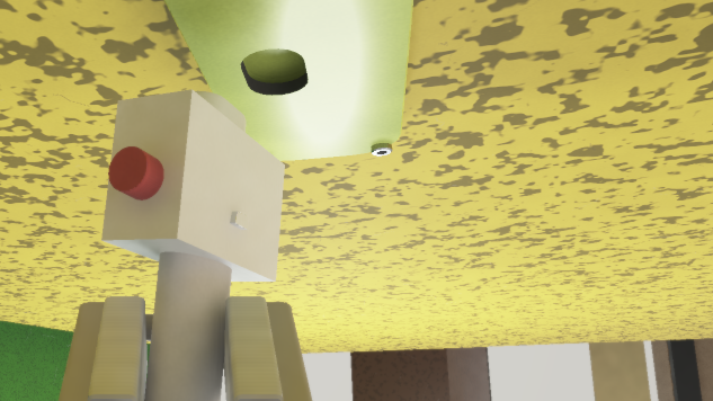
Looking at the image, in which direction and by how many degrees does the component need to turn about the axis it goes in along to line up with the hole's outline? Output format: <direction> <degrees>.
clockwise 15
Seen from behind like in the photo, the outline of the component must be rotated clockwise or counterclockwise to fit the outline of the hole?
clockwise
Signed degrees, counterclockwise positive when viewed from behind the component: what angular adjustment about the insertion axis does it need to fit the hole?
-15
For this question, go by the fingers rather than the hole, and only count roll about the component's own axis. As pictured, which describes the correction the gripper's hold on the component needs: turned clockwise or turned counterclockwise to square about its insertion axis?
It needs to be turned clockwise.
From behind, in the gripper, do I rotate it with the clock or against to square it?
with
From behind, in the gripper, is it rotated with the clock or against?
against
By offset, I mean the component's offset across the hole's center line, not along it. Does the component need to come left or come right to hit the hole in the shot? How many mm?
Right, 14.4 mm
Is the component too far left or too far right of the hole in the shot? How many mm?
Left, 14.4 mm
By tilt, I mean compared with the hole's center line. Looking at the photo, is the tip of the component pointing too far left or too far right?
It's pointing too far right.
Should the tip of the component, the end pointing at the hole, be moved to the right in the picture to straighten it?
No
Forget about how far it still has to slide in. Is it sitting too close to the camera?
Yes
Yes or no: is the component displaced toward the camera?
Yes
